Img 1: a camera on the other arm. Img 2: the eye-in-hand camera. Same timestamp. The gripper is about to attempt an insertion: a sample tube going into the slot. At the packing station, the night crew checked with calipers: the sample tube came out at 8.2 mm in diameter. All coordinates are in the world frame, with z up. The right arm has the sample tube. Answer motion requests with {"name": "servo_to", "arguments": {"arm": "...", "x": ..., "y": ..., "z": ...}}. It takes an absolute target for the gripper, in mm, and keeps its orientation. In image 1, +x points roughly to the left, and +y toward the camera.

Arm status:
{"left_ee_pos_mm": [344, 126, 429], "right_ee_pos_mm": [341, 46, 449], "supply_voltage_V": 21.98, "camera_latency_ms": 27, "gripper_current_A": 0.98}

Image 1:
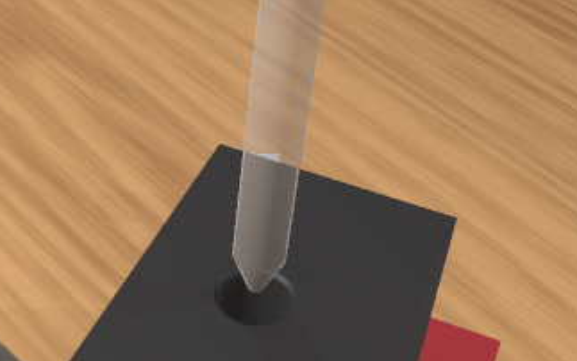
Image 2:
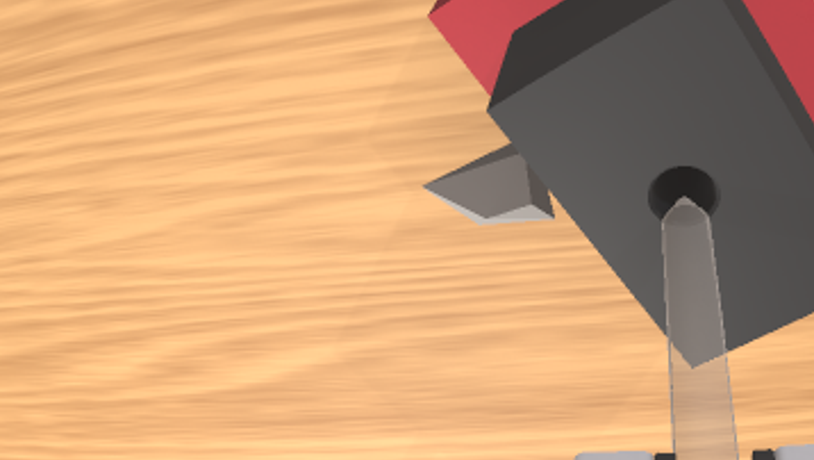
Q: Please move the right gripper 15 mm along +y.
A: {"name": "servo_to", "arguments": {"arm": "right", "x": 341, "y": 61, "z": 449}}
